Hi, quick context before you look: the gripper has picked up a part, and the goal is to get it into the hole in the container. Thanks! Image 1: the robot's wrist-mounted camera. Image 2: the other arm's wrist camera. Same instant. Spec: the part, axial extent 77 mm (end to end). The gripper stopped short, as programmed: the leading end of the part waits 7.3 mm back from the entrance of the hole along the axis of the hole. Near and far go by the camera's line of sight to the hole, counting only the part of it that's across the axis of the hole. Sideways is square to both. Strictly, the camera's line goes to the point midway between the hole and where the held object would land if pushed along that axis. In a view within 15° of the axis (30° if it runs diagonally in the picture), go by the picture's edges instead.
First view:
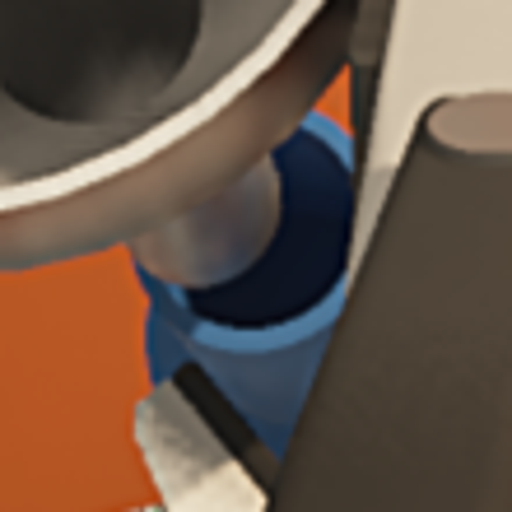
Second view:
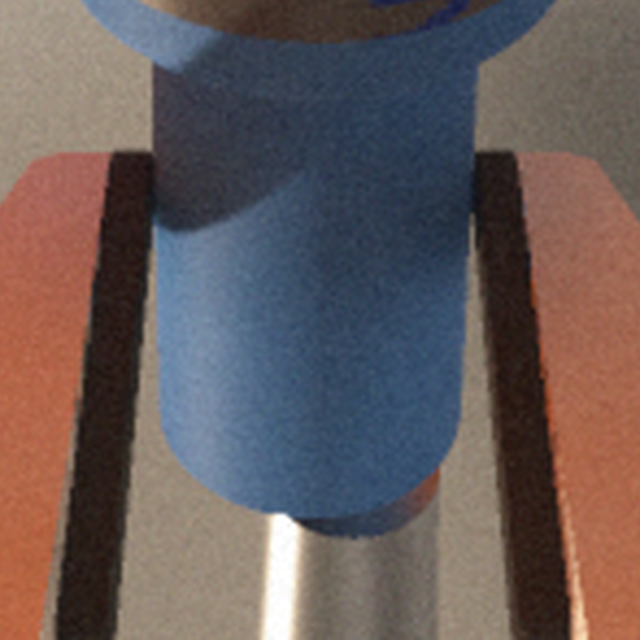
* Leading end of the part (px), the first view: (199, 204)
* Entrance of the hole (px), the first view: (254, 222)
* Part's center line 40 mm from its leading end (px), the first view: (98, 27)
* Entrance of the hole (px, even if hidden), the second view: (310, 401)
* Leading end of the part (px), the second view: (348, 467)
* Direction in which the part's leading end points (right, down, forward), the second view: [0.02, -0.86, -0.51]
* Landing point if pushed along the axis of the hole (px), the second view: (350, 383)
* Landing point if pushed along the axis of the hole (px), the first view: (214, 229)
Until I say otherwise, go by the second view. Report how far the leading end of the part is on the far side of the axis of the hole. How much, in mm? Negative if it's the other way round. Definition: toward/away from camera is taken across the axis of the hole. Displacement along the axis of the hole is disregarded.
+1.6
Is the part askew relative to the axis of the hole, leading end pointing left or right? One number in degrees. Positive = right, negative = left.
+1
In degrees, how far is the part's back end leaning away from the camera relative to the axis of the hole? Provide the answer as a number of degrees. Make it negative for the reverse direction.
0
